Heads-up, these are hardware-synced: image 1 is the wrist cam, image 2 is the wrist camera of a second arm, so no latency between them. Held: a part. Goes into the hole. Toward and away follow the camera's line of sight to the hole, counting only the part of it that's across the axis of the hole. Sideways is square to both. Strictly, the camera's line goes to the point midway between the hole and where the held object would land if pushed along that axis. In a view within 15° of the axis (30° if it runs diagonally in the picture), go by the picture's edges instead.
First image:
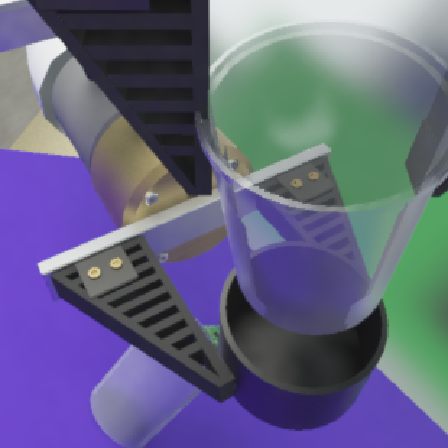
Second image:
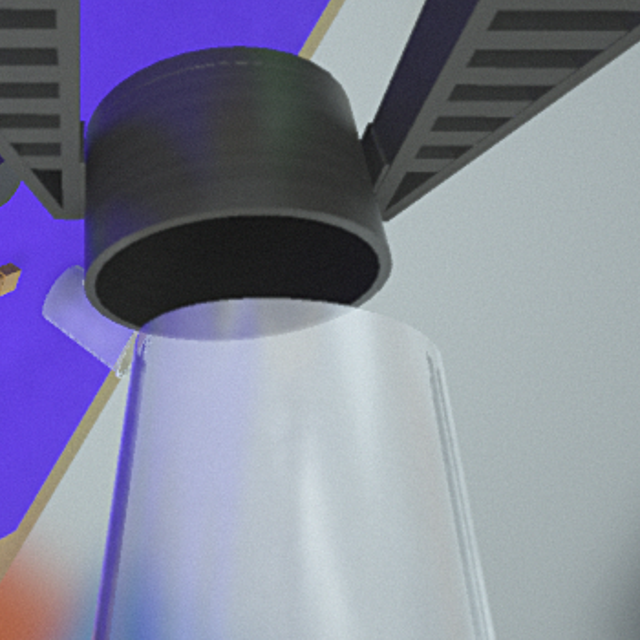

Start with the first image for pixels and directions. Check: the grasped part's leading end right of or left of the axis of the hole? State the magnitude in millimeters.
1.6 mm left
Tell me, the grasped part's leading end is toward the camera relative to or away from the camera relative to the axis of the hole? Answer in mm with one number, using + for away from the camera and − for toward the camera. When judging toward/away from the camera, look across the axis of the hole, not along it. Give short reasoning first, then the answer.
The first image: tip at (309, 262), hole at (302, 309)
The second image: tip at (278, 359), hole at (232, 286)
Let g be the gap along the axis, d the offset away from the first image's camera, and s the offset to the right in the first image
s ≈ -1.6 mm
In the first image it looks 12.4 mm out along the axis: 0.49 g + 0.87 d + 0.01 s = 12.4
In the second image it looks 10.6 mm out along the axis: 0.91 g - 0.19 d + 0.38 s = 10.6
Solving: g = 13.7 mm, d = 6.6 mm
Final answer: 6.6
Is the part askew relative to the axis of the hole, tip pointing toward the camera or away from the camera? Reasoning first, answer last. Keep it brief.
If it were straight, the part would be seen about 34° from end-on
It's seen about 28° from end-on
Its back end leans 34 - 28 = 6° toward the camera, so its tip points away from the camera
Final answer: Away
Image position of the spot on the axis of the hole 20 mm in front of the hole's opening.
(313, 271)
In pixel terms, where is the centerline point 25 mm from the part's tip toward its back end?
(315, 212)
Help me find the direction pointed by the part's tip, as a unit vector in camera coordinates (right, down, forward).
[0.11, 0.61, 0.79]
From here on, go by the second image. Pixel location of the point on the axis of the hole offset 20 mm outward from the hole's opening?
(247, 415)
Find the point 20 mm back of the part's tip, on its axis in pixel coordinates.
(280, 514)
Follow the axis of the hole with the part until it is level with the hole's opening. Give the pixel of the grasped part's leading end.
(265, 271)
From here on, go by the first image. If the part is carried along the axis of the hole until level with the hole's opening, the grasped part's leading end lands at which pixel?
(302, 288)
